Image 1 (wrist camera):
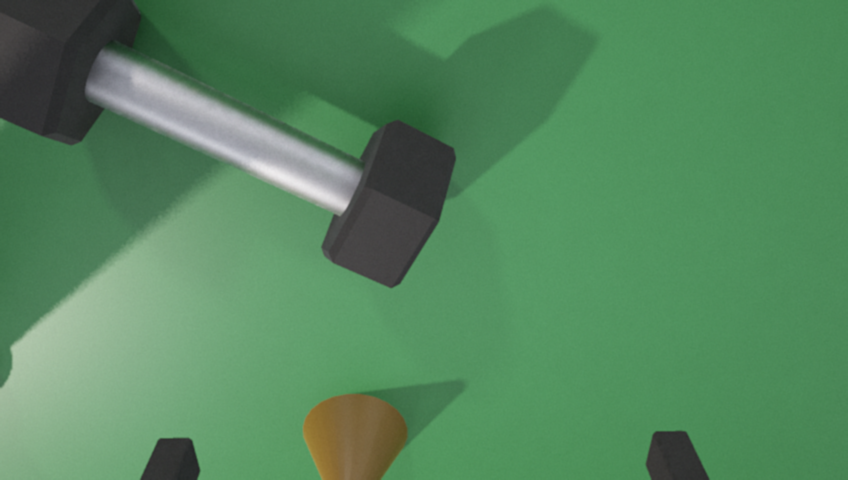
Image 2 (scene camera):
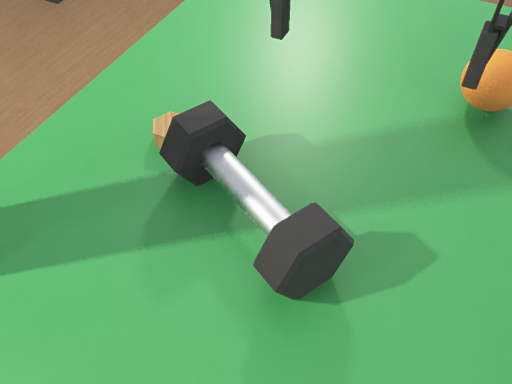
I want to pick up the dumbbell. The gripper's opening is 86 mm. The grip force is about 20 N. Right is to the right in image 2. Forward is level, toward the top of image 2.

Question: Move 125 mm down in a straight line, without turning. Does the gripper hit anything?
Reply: No
